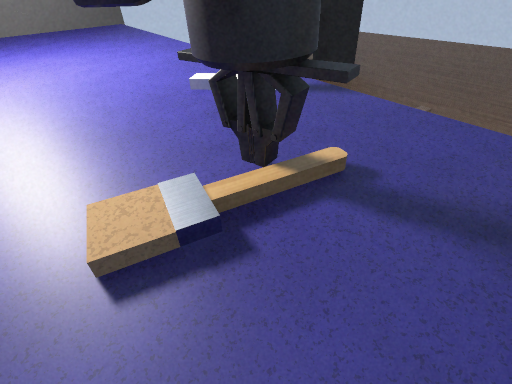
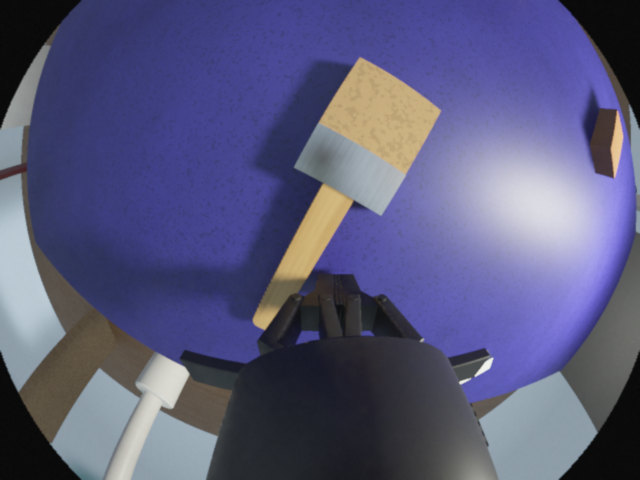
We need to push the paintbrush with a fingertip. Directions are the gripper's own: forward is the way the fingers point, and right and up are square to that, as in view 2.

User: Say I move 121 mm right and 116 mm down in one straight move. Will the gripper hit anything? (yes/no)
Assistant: no

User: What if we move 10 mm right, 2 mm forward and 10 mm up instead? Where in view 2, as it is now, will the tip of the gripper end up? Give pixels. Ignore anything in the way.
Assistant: (352, 271)

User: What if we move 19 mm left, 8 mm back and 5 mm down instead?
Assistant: (304, 299)

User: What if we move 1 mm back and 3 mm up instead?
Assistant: (335, 282)
